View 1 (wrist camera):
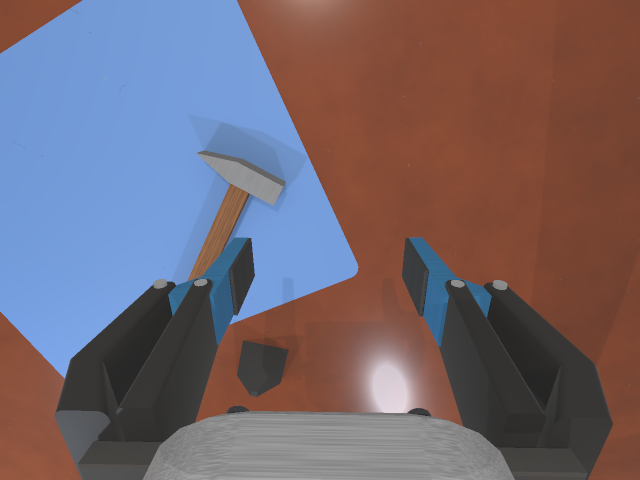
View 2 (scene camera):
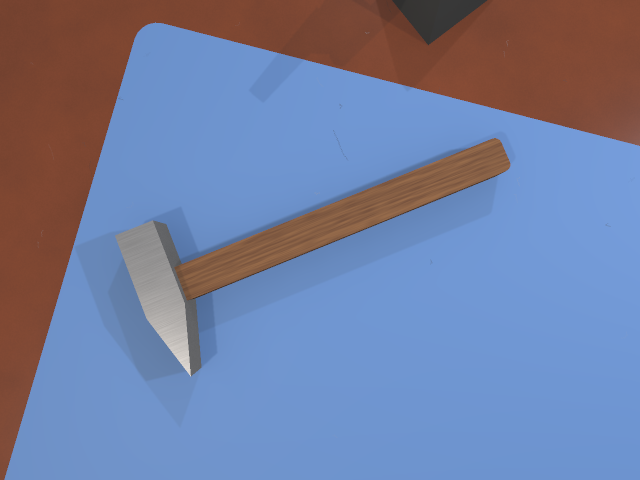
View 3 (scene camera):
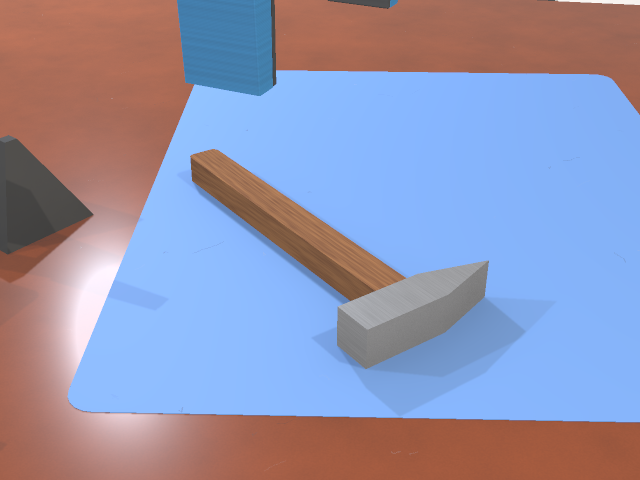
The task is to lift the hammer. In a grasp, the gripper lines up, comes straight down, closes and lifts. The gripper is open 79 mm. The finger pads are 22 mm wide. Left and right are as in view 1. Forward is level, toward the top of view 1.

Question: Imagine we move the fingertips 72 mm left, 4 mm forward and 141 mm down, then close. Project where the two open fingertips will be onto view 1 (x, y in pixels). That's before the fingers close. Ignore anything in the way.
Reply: [208, 188] and [293, 187]

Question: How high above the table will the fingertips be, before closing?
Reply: 11 mm

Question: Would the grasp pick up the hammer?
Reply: Yes

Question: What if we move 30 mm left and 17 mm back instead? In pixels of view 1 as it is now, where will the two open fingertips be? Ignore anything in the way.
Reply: [201, 285] and [344, 286]

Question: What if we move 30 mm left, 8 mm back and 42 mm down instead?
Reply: [223, 240] and [342, 241]

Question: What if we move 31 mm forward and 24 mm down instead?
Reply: [258, 188] and [399, 187]

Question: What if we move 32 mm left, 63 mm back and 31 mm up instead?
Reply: [189, 393] and [342, 395]
